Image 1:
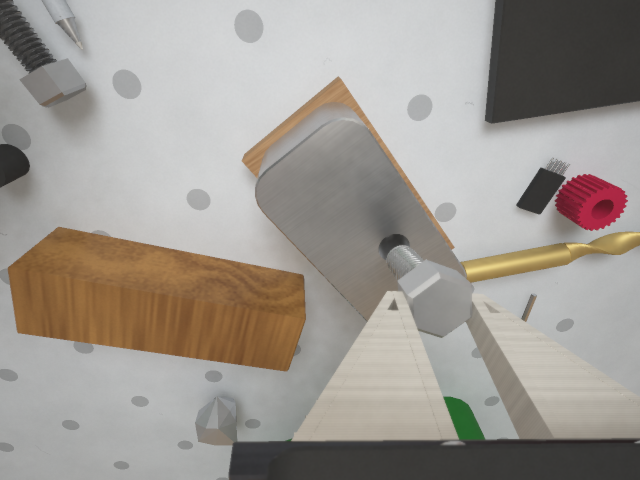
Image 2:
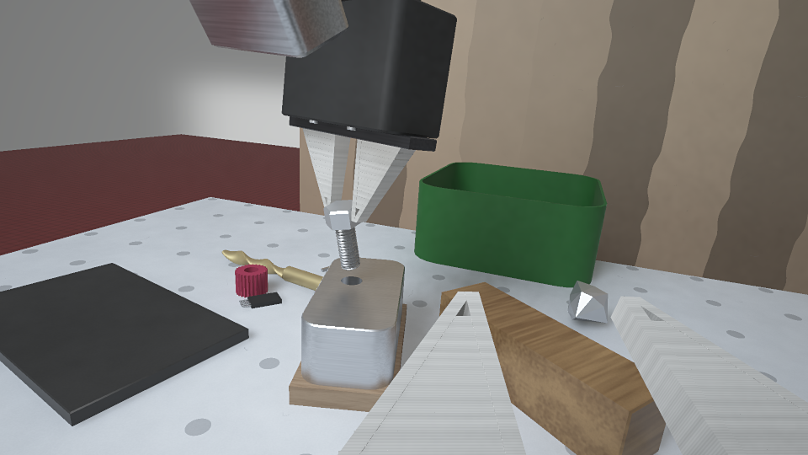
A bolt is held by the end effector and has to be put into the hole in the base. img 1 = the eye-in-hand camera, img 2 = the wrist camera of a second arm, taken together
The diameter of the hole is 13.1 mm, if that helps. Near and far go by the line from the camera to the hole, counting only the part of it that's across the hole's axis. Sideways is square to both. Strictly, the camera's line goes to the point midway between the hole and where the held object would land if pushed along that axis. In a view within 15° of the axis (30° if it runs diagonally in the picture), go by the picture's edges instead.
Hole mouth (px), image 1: (394, 247)
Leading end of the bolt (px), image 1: (400, 259)
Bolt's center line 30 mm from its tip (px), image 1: (429, 293)
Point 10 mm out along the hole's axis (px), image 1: (400, 260)
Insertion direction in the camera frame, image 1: [-0.06, -0.49, 0.87]
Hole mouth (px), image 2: (351, 280)
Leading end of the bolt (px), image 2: (350, 265)
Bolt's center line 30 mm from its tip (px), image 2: (343, 220)
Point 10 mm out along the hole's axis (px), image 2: (352, 265)
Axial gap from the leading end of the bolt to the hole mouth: 10 mm
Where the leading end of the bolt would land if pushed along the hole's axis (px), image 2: (350, 281)
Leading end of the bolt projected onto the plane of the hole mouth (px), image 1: (394, 245)
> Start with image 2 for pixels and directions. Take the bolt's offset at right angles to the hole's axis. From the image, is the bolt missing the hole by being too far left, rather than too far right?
Yes
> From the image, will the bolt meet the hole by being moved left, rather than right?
No
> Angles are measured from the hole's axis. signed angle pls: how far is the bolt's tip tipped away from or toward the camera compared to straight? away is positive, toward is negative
+7°
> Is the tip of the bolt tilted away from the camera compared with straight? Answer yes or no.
yes
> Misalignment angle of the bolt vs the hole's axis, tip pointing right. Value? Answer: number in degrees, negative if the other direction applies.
9
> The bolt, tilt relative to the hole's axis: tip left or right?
Right
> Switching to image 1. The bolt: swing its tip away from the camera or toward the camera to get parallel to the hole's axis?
Toward
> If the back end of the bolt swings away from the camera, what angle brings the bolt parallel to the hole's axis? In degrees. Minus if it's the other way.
10
